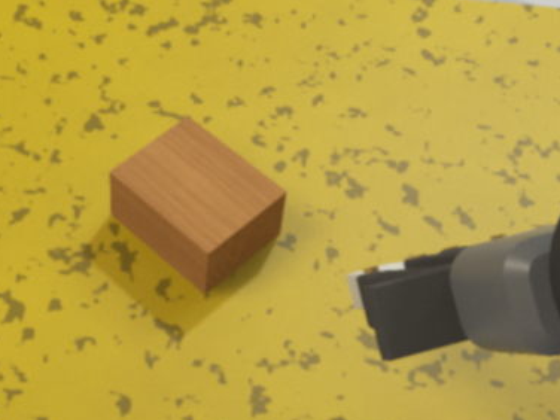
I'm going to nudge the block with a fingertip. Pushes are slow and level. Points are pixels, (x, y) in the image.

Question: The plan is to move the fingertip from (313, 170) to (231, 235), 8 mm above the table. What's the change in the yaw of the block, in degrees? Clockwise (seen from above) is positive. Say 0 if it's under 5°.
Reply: 45
